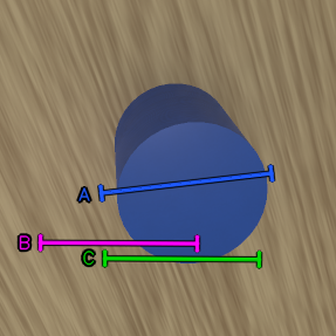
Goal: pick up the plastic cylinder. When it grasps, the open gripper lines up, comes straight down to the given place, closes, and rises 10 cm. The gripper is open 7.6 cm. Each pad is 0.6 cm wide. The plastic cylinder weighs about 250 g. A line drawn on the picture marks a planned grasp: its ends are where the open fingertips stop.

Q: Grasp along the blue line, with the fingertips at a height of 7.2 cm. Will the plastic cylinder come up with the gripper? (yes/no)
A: yes
